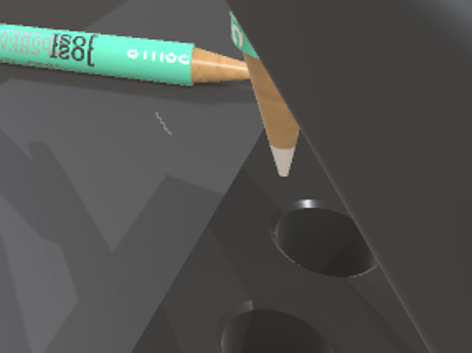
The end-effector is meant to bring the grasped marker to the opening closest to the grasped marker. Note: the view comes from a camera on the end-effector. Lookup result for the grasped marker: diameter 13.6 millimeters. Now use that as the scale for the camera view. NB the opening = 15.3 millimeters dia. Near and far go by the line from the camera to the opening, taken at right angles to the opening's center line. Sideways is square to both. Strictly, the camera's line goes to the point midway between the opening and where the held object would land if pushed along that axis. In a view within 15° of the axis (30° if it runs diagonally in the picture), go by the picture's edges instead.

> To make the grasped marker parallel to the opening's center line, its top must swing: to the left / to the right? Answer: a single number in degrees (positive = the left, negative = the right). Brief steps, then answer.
Lower end at [283, 173]
10 mm back along its center line: [281, 123]
If it were straight, that would be at [284, 122]
The difference has a component of 2.8 px to the left
At about 6.82 px/mm, that's 2.8 / 6.82 = 0.4 mm
Its top leans asin(0.4 / 10) = 2° that way, so its lower end points to the right
=> -2

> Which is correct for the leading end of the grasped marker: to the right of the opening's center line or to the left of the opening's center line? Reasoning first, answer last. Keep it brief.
Lower end at [283, 173], opening at [325, 236]
Gap along the axis ≈ 10.1 mm
Pushed straight in, it lands at [282, 223]
Its miss has a component of 43.8 px to the left
Scale that way ≈ 6.72 px/mm
Offset = 43.8 / 6.72 = 6.5 mm
=> Left

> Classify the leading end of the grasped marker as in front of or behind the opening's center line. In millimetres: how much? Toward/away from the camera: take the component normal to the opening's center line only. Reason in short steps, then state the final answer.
Lower end at [283, 173], opening at [325, 236]
Gap along the axis ≈ 10.1 mm
Pushed straight in, it lands at [282, 223]
Its miss has a component of 4.5 px away from the viewer
Scale that way ≈ 4.24 px/mm
Offset = 4.5 / 4.24 = 1.1 mm
=> Behind, 1.1 mm

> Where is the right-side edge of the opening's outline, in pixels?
[378, 246]

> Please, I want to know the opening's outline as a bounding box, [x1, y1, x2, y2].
[275, 203, 377, 272]

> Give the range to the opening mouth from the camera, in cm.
16.4 cm

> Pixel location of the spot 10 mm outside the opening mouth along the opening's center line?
[327, 186]

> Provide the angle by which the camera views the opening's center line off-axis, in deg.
49°

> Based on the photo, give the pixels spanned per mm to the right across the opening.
6.9

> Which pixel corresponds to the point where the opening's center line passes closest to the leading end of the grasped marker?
[327, 185]
